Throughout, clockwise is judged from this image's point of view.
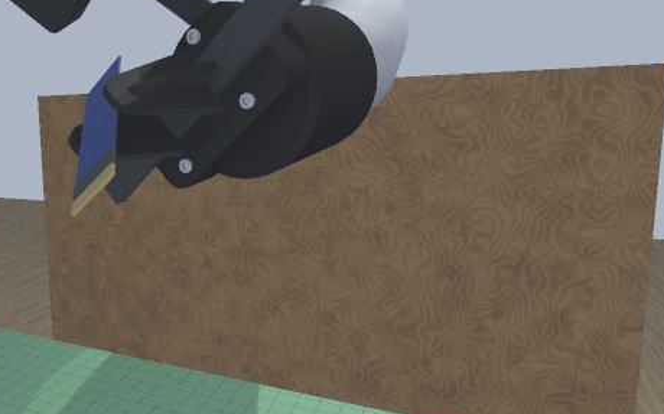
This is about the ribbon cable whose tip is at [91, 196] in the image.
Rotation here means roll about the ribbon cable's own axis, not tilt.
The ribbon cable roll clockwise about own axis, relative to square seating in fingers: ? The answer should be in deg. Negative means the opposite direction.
4
